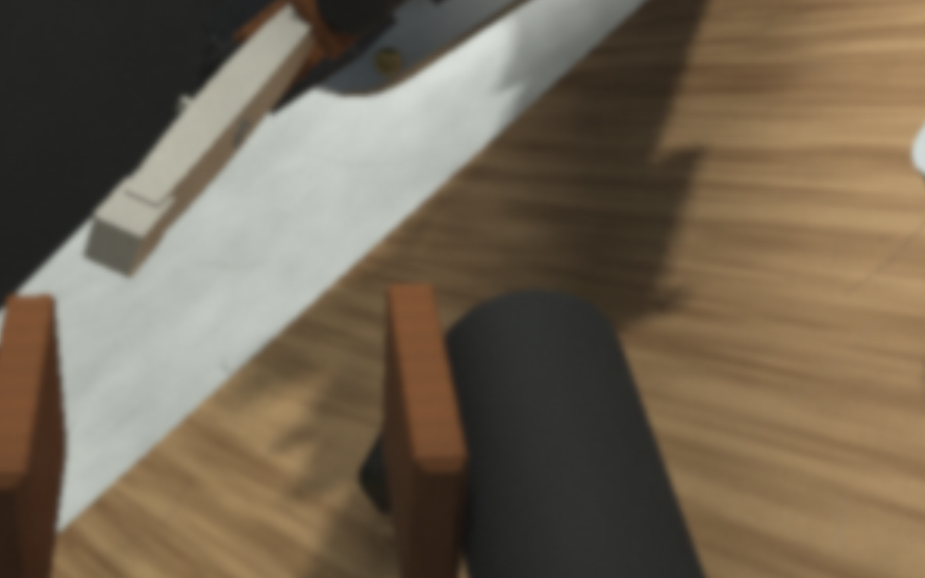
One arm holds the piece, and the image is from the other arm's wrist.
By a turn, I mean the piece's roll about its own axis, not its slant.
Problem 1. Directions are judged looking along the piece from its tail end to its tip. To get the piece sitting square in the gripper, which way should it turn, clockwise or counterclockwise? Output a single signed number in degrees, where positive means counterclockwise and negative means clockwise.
32
